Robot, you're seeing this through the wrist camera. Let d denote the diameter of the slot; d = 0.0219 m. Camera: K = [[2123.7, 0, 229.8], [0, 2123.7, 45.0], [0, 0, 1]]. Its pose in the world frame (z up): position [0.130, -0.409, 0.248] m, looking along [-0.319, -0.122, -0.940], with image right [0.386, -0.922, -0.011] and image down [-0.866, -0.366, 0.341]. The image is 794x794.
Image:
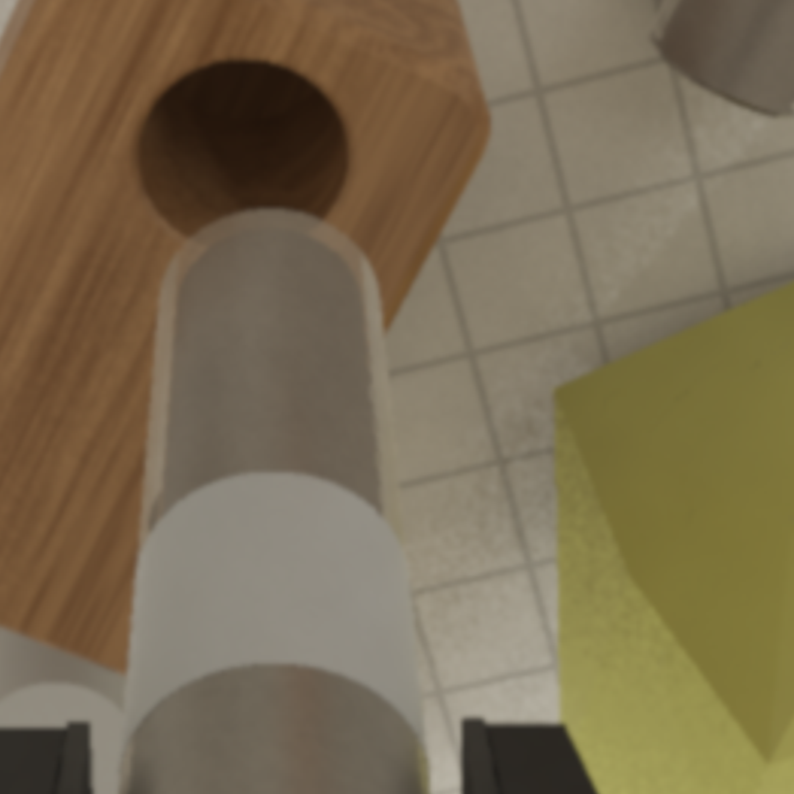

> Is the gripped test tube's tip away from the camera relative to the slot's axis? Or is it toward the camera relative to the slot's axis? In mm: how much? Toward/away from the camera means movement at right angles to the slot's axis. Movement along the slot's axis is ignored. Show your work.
Tip at (269, 301), slot at (243, 160)
Gap along the axis ≈ 22.3 mm
Pushed straight in, it lands at (268, 203)
Its miss has a component of 43.4 px away from the camera
Scale that way ≈ 8.87 px/mm
Offset = 43.4 / 8.87 = 4.9 mm
Final answer: away, 4.9 mm
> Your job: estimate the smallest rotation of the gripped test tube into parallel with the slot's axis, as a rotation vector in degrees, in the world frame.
[-1, 3, 0]
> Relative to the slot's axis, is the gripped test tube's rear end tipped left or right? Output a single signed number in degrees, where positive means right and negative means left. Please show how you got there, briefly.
Tip at (269, 301)
50 mm back along its center line: (273, 652)
If it were straight, that would be at (273, 616)
The difference has a component of 0.5 px left
At about 13.85 px/mm, that's 0.5 / 13.85 = 0.0 mm
Its rear end leans asin(0.0 / 50) = 0° that way
Final answer: 0
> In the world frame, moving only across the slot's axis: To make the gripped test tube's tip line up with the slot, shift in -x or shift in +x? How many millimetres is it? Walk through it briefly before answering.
Move right ≈ -2.6 mm, along [0.39, -0.92, 0.00]
Move away from the camera ≈ -4.9 mm, along [-0.92, -0.39, 0.00]
x: -2.6 × 0.39 + -4.9 × -0.92 = 3.5 mm
Final answer: +x, 3.5 mm
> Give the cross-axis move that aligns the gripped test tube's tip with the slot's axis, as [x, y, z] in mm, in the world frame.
[3.5, 4.3, 0.0]
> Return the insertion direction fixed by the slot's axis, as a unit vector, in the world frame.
[0.00, 0.00, -1.00]
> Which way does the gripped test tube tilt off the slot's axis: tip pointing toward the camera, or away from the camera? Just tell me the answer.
toward
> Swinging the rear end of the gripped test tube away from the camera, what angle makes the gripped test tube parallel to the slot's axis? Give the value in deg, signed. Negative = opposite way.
-4
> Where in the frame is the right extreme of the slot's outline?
(349, 160)
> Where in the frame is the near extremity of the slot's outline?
(243, 60)
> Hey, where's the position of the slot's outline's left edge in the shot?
(137, 160)
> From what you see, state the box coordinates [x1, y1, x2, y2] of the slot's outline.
[137, 60, 349, 256]
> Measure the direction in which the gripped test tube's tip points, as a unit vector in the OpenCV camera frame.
[0.01, -0.40, 0.92]
